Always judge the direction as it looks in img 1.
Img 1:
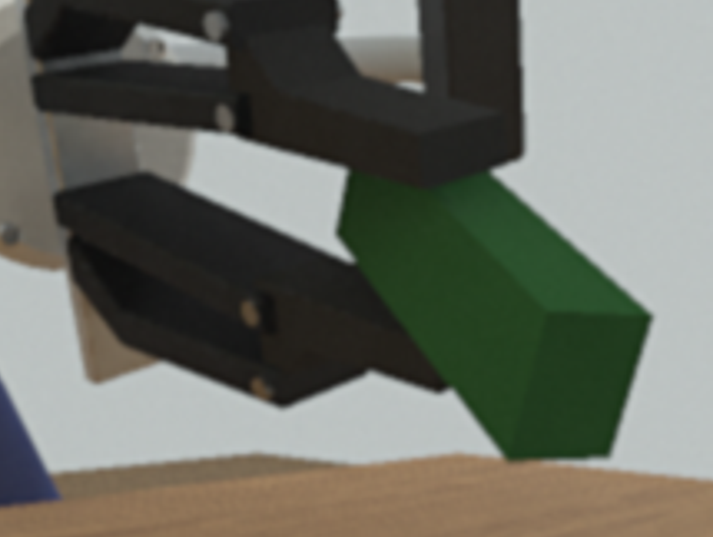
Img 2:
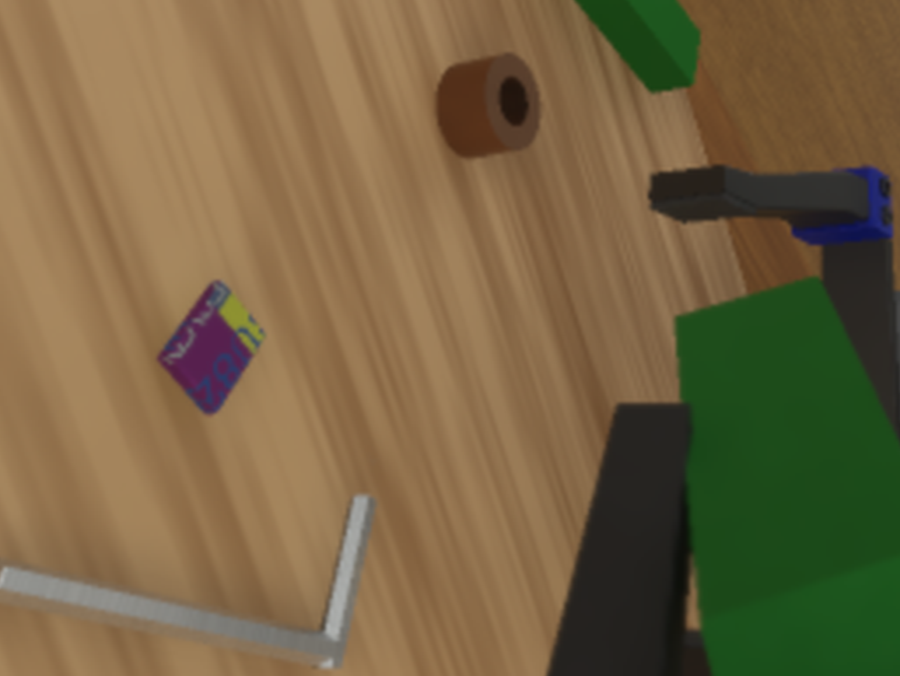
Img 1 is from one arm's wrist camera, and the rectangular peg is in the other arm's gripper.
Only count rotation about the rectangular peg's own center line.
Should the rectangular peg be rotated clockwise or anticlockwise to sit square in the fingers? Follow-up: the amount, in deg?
anticlockwise, 14 degrees
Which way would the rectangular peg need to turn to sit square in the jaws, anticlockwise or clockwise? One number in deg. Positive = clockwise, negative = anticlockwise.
-14
